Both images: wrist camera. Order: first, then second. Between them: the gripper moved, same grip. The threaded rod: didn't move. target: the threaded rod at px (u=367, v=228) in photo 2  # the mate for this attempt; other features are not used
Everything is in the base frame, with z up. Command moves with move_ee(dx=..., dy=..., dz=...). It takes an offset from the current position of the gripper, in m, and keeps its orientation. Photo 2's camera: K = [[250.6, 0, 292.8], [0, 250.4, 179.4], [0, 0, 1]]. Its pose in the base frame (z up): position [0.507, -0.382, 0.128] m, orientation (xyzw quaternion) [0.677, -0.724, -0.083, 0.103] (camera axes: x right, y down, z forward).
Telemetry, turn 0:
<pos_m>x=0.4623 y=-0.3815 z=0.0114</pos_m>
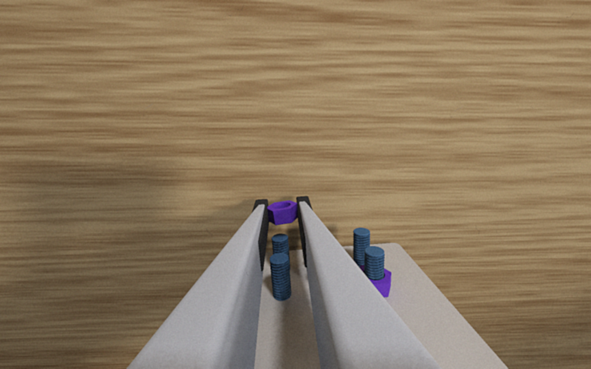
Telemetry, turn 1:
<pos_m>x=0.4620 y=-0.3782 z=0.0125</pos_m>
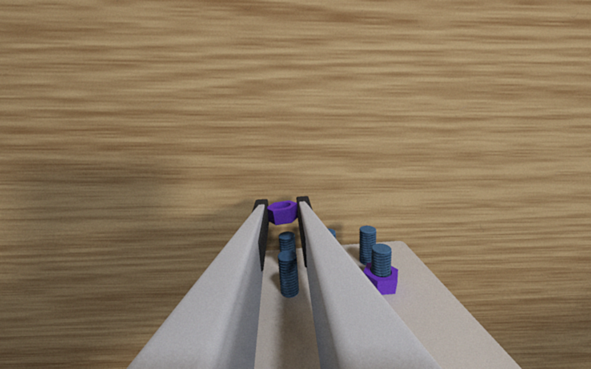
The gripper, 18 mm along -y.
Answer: move_ee(dx=0.0000, dy=-0.0180, dz=0.0000)
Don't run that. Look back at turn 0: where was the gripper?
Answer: x=0.4623 y=-0.3815 z=0.0114
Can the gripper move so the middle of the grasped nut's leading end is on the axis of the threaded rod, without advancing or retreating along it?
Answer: move_ee(dx=0.0000, dy=-0.0395, dz=0.0004)
